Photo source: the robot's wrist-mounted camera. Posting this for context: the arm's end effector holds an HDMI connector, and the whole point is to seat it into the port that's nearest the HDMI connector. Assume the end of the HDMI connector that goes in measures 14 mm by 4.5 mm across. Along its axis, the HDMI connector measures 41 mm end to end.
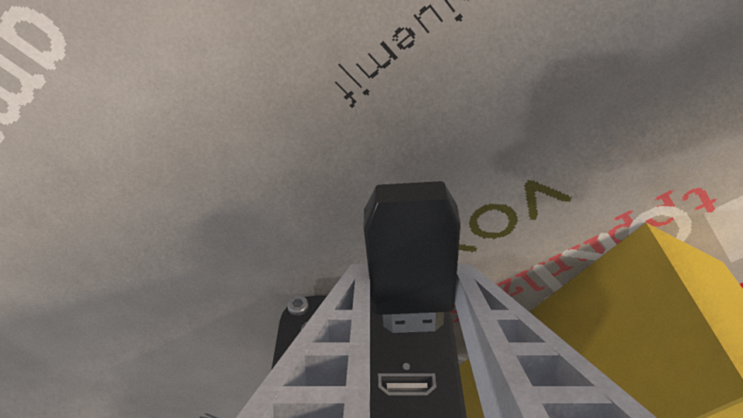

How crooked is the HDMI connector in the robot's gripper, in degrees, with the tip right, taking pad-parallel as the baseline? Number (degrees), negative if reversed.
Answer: 4
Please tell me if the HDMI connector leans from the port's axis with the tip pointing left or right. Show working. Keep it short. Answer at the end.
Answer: Tip at (413, 324)
30 mm back along its center line: (411, 234)
If it were straight, that would be at (422, 234)
The difference has a component of 10.9 px left
At about 5.19 px/mm, that's 10.9 / 5.19 = 2.1 mm
Its tail end leans asin(2.1 / 30) = 4° that way, so its tip points right
Final answer: Right
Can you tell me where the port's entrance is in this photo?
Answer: (407, 384)
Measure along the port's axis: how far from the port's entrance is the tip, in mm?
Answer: 28.3 mm
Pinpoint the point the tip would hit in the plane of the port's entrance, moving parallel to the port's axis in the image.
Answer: (407, 384)
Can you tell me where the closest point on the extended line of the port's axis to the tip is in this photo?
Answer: (413, 324)
